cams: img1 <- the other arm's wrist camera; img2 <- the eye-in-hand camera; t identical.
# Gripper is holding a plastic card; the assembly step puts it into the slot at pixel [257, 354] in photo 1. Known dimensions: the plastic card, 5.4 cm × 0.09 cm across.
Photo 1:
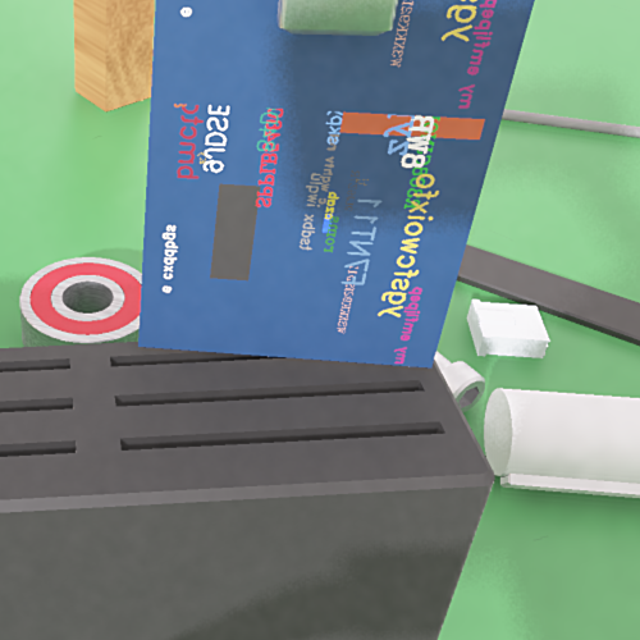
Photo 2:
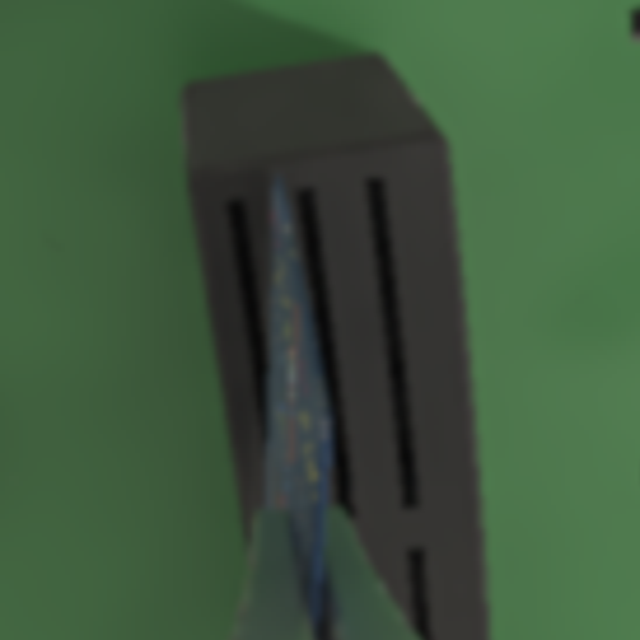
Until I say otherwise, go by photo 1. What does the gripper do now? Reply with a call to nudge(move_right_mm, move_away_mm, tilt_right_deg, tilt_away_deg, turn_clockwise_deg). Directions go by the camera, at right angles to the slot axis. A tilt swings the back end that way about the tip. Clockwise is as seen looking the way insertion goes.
nudge(-4.6, 1.0, -1, -2, -9)
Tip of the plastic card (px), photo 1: x=282, y=356
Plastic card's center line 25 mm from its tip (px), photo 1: x=300, y=245
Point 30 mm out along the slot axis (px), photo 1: x=274, y=223
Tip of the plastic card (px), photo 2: x=273, y=348
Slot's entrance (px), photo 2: x=261, y=371
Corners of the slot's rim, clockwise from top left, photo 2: x=225, y=200, x=244, y=197, x=293, y=526, x=275, y=529
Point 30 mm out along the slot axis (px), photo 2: x=275, y=459
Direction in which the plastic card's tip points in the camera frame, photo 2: [0.08, -0.35, 0.93]
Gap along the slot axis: 1.3 mm
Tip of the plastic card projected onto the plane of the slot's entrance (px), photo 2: x=272, y=344
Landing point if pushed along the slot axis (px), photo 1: x=281, y=361

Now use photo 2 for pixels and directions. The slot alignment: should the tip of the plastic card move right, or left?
Left

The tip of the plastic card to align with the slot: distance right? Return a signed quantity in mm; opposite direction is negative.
-2.4

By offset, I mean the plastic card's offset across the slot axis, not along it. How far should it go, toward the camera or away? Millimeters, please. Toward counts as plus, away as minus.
-4.0 mm

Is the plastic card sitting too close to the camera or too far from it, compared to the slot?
Too close
